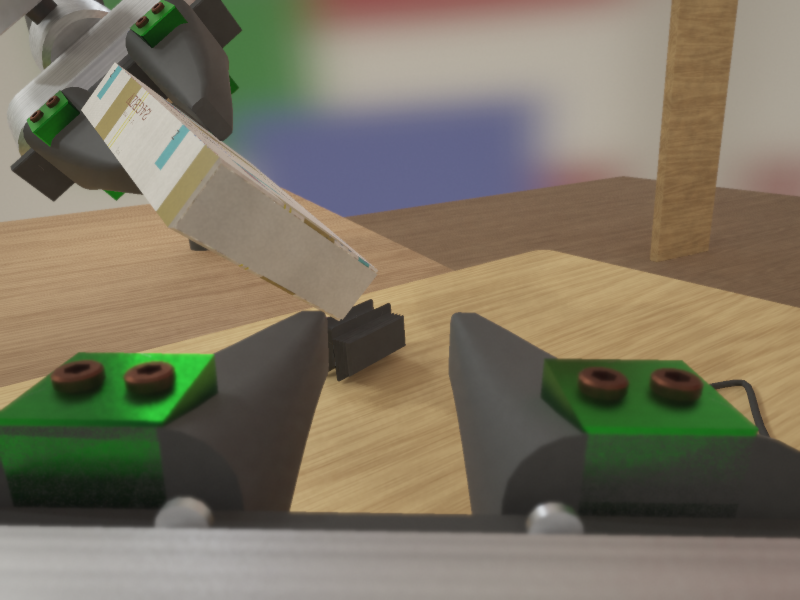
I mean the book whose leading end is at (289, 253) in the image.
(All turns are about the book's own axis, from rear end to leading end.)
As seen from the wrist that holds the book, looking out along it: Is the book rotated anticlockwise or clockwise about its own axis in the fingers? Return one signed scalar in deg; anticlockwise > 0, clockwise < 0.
-11
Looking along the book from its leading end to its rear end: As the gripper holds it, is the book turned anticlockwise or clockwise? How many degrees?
Anticlockwise, 11 degrees
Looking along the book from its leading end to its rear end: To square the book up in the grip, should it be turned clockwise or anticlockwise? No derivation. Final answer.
Clockwise
